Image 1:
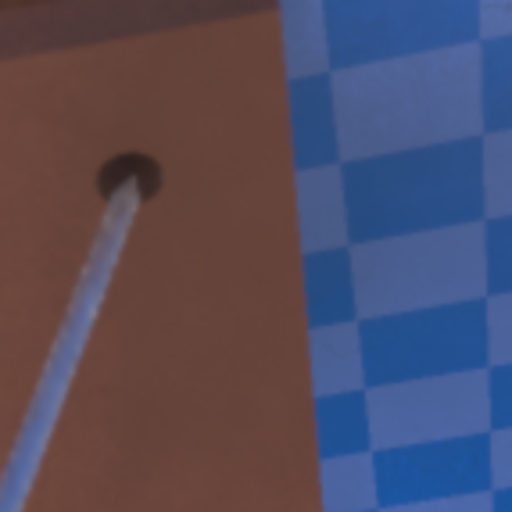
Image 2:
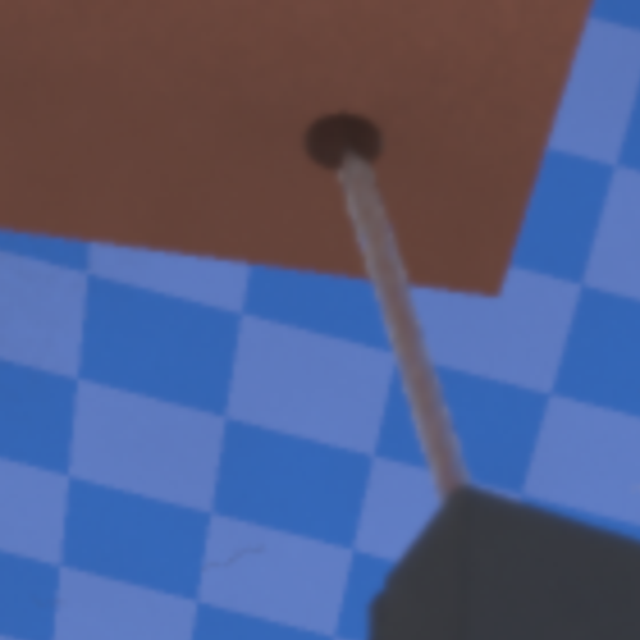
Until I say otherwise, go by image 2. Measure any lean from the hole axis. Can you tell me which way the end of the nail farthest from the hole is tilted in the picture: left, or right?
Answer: Right

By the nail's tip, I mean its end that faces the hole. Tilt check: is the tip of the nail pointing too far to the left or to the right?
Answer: left

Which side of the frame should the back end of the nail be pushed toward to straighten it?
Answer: Left

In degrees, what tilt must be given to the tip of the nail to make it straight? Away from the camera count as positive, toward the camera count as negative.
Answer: -14°

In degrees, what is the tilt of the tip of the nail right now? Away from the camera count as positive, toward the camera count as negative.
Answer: +14°
